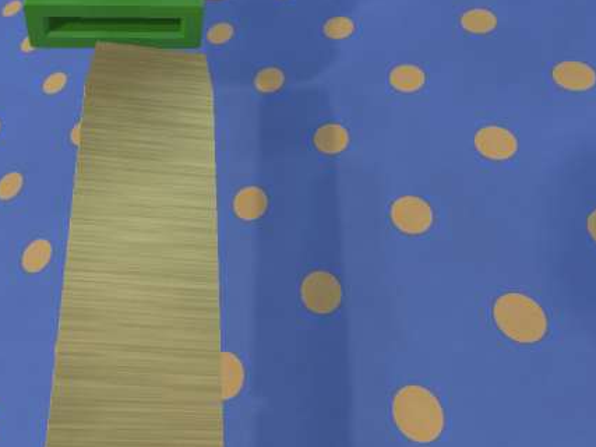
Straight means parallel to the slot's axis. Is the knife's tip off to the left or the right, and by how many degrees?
The right, 2°
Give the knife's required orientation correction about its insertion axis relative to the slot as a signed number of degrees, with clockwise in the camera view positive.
-9°
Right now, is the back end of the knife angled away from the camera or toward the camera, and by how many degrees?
Away from the camera, 9 degrees
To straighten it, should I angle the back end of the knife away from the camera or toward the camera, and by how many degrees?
Toward the camera, 9 degrees
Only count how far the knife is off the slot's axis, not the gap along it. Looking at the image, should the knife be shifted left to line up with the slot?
Yes
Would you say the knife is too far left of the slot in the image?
No
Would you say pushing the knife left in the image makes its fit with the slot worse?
No
